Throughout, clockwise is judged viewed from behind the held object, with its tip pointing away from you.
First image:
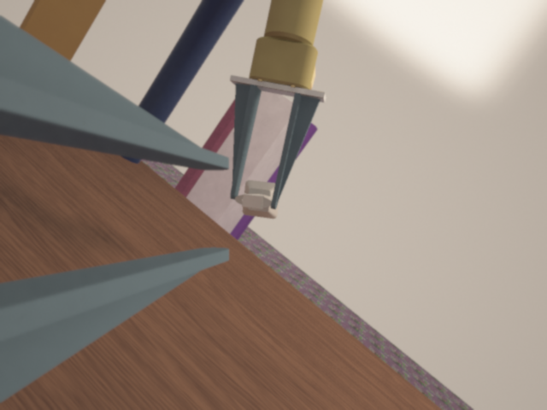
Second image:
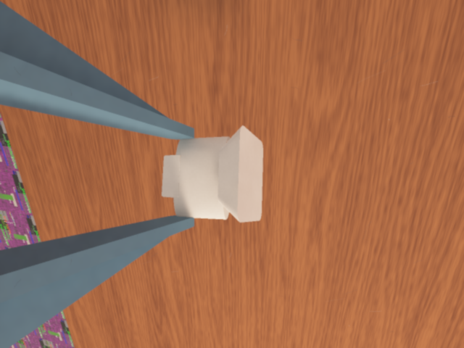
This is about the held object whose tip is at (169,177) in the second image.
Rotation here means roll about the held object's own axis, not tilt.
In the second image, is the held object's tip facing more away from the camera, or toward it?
away

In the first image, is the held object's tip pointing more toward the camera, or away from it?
toward
